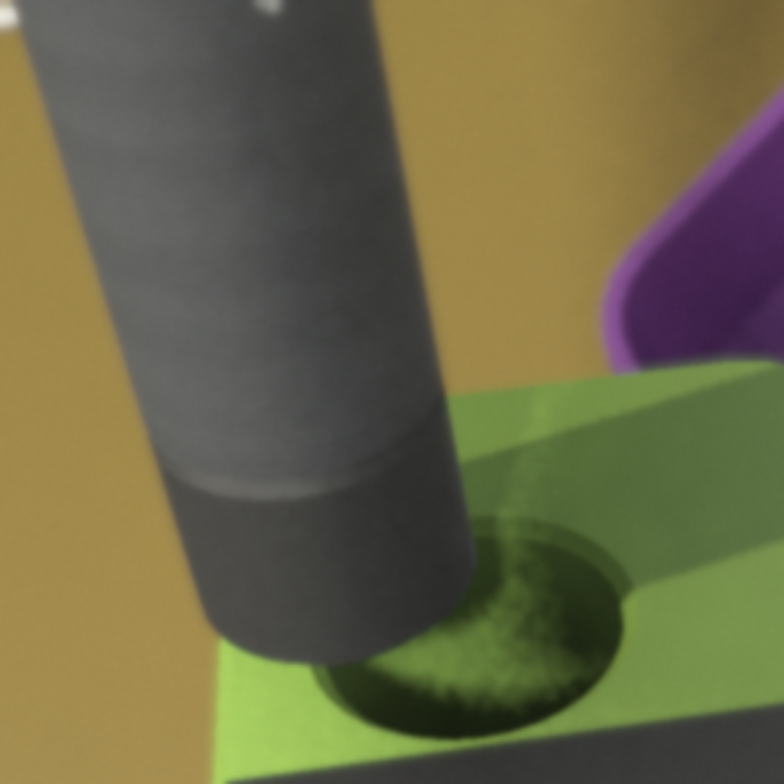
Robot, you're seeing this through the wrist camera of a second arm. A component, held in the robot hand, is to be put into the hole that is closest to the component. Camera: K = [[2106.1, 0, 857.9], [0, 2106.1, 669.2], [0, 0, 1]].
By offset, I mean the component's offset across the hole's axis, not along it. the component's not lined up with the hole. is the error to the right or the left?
to the left
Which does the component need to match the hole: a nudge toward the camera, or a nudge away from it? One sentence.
It needs a nudge toward the camera.
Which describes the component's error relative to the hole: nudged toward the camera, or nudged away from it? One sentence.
It's nudged away from the camera.
